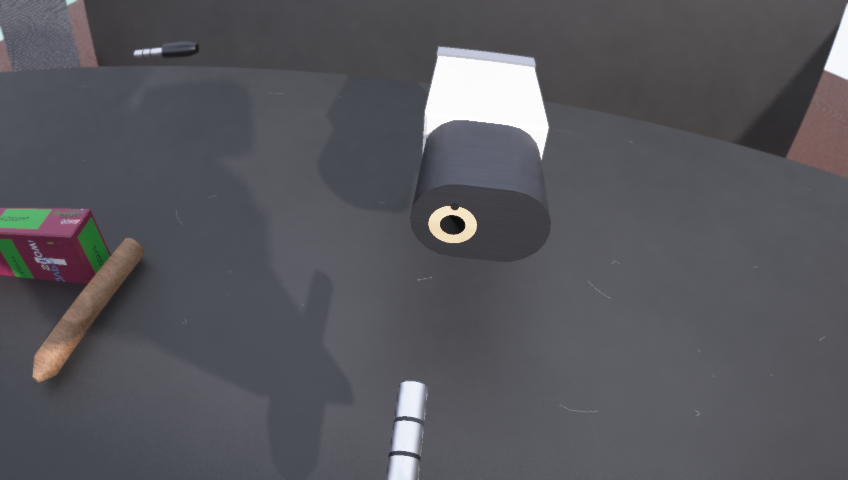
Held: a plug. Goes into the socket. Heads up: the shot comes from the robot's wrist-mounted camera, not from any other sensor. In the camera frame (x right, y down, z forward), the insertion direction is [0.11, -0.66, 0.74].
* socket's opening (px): [452, 225]
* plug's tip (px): [413, 384]
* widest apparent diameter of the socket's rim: 26 px
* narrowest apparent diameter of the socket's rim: 20 px
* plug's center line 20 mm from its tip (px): [402, 472]
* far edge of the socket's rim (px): [451, 234]
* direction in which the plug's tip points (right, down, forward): [0.10, -0.72, 0.68]
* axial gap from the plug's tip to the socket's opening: 41.9 mm
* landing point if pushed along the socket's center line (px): [432, 251]
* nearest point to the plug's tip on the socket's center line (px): [438, 360]
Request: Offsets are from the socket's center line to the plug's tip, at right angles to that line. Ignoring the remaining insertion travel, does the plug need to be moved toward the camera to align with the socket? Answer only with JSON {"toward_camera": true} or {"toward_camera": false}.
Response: {"toward_camera": true}
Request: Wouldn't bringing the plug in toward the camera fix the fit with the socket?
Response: Yes
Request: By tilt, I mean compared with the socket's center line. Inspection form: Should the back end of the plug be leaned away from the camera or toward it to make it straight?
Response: The back end should be leaned 4.7° toward the camera.
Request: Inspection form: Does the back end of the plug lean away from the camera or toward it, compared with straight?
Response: The back end leans 4.7° away from the camera.
